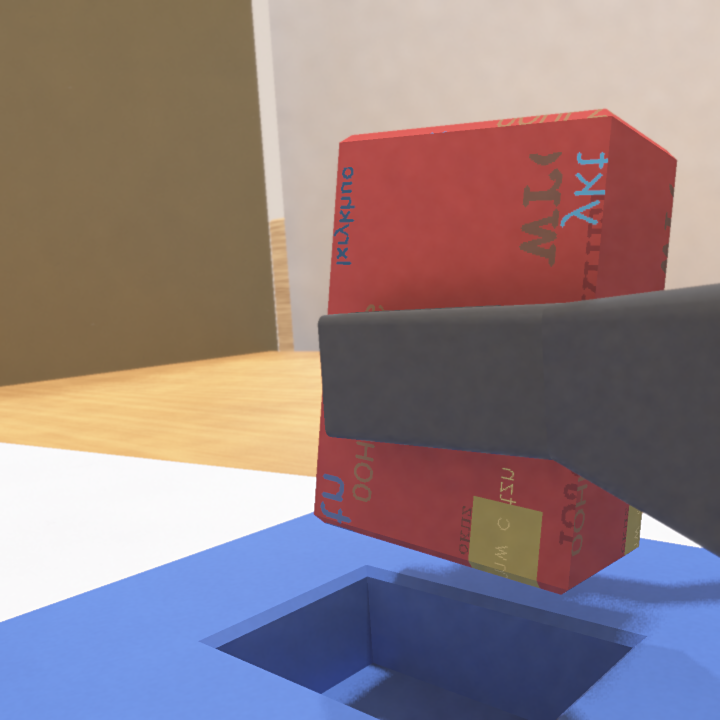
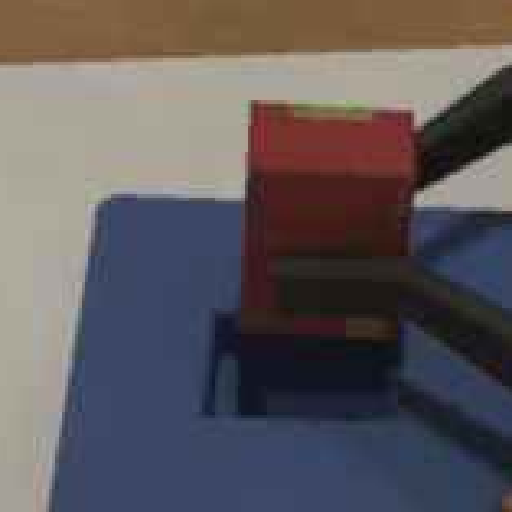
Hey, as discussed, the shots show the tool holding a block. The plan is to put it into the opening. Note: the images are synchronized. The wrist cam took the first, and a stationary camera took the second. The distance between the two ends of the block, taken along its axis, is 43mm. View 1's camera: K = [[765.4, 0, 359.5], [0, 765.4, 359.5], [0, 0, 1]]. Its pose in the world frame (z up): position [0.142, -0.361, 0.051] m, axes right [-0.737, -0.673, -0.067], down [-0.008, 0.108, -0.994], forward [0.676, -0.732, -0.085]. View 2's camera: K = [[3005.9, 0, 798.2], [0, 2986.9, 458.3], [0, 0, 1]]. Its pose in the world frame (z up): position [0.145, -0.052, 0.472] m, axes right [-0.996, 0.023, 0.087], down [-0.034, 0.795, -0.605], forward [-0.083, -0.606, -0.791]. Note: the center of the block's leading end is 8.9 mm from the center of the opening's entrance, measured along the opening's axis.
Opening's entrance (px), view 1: [414, 638]
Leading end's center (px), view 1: [472, 538]
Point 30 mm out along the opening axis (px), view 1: [396, 355]
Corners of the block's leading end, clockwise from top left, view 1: [324, 523], [410, 499], [626, 554], [561, 594]
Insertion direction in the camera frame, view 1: [0.07, 0.99, 0.08]
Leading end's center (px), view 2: [318, 303]
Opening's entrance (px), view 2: [304, 364]
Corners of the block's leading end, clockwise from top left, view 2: [245, 269], [391, 276], [392, 338], [243, 331]
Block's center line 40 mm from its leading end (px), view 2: [331, 148]
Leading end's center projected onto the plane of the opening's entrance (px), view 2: [320, 333]
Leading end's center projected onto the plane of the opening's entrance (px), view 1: [476, 616]

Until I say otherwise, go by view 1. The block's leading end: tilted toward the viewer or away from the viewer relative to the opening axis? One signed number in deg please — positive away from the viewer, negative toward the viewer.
-1.7

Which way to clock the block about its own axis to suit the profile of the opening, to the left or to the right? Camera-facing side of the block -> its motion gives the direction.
Left

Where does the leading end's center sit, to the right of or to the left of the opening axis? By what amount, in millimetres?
Right, 6.8 mm

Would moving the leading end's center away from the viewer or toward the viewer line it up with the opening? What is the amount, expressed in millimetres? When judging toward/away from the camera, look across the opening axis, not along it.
Toward, 5.0 mm
